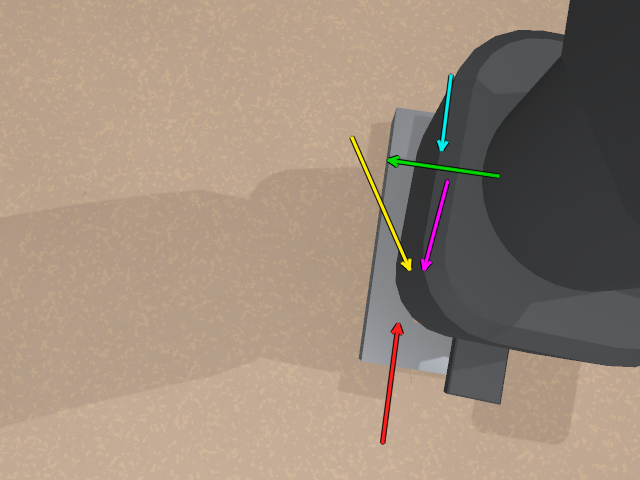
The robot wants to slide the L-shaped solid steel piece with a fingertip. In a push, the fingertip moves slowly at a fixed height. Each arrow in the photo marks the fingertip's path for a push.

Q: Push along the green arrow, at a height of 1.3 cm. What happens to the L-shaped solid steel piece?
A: It slides, and turns counterclockwise by about 20° (seen from above).
